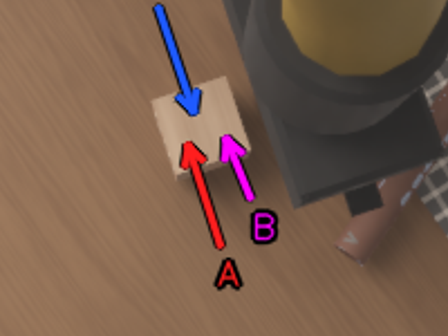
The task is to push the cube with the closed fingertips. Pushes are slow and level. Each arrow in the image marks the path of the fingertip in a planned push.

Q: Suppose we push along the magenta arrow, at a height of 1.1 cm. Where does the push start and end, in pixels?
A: From [250, 197] to [226, 139]

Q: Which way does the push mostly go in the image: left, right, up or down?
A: up

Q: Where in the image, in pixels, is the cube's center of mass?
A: [200, 130]

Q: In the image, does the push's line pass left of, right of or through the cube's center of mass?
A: Right of it

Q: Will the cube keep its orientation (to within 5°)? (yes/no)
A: no
